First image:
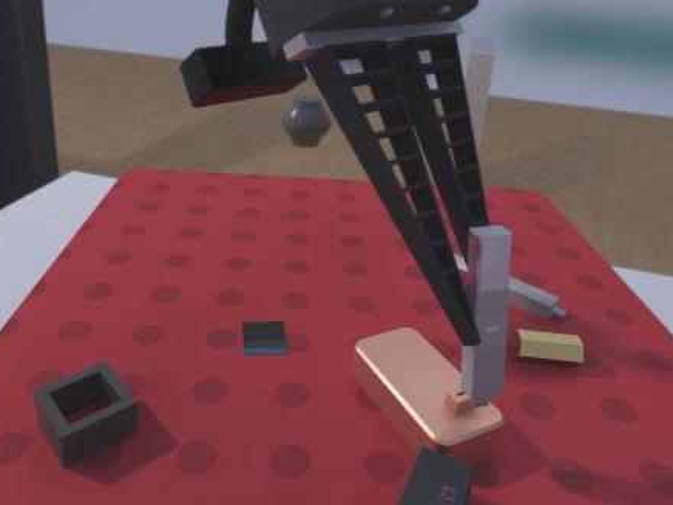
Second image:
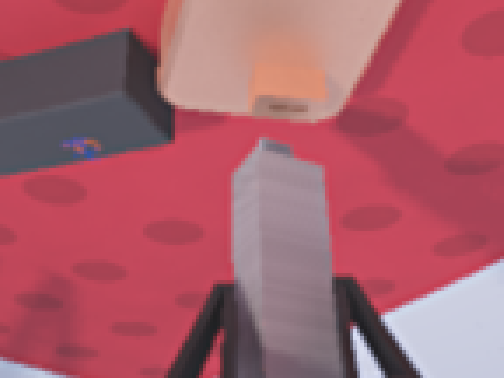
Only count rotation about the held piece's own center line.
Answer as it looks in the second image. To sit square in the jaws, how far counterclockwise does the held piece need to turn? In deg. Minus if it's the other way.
31
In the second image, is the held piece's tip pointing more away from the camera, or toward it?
Away
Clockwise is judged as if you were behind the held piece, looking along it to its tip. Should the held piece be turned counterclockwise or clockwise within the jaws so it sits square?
Counterclockwise
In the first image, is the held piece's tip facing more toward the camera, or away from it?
Away
